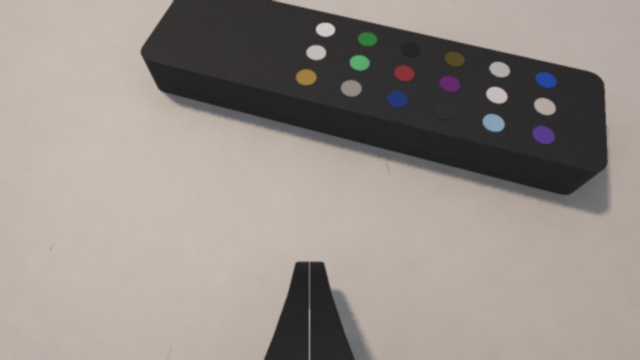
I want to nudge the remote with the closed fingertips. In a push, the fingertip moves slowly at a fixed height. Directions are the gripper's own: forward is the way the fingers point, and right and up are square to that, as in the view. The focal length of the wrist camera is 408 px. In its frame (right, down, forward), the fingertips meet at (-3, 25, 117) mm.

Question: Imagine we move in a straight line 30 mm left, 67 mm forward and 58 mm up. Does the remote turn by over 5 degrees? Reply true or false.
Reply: true
